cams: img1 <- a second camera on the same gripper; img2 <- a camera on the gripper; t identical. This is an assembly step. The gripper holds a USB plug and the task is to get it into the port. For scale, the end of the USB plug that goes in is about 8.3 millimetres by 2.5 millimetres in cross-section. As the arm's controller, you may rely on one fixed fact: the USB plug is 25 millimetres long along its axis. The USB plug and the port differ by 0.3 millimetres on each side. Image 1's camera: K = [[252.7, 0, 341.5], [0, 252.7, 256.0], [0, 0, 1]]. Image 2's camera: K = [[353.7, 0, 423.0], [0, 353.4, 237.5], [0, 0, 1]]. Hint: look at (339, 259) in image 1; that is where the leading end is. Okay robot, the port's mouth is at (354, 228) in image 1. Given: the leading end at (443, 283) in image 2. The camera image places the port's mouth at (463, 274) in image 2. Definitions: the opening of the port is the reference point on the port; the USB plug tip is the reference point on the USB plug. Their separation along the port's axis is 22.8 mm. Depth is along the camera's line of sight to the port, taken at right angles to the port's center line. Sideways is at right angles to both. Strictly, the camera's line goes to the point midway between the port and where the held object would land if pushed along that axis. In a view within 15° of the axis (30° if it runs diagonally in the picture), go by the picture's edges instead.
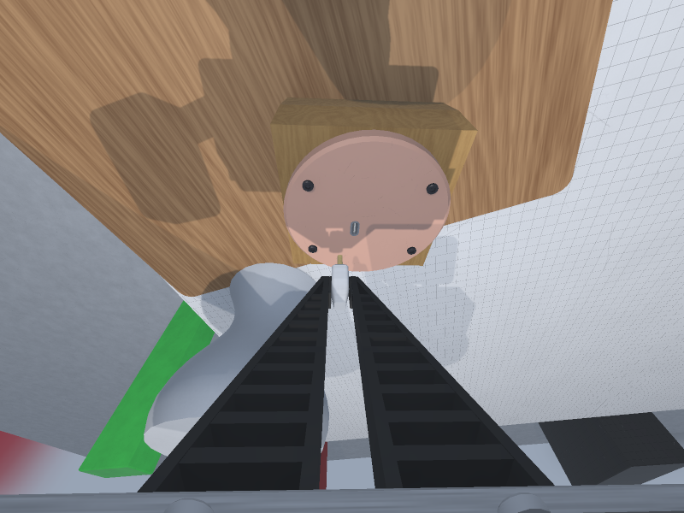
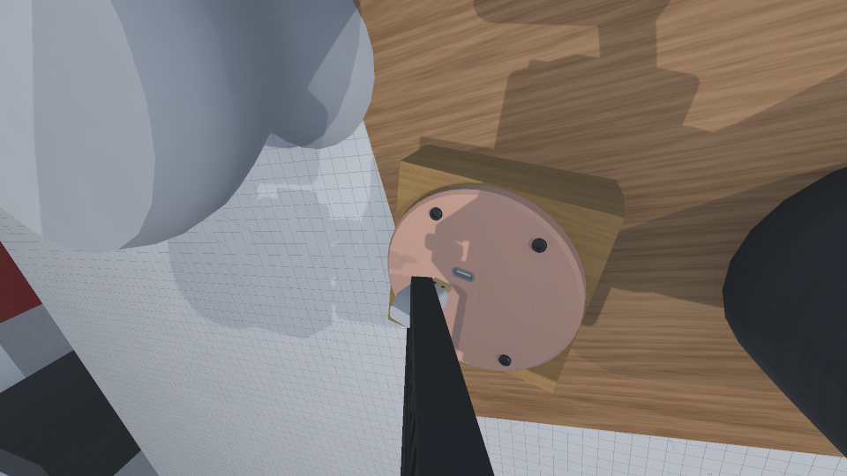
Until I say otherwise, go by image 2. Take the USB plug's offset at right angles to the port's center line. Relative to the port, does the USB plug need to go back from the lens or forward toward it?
Back from the lens, 7 mm.
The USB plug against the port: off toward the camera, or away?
toward the camera
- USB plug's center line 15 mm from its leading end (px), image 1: (339, 285)
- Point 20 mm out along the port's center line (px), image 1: (356, 254)
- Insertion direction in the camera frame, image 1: [-0.01, -0.73, 0.68]
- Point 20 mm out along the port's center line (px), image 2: (444, 298)
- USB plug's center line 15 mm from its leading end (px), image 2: (419, 302)
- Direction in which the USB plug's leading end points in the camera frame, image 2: [0.59, -0.33, 0.74]
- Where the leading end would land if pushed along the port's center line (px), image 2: (465, 257)
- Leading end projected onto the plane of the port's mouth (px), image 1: (339, 229)
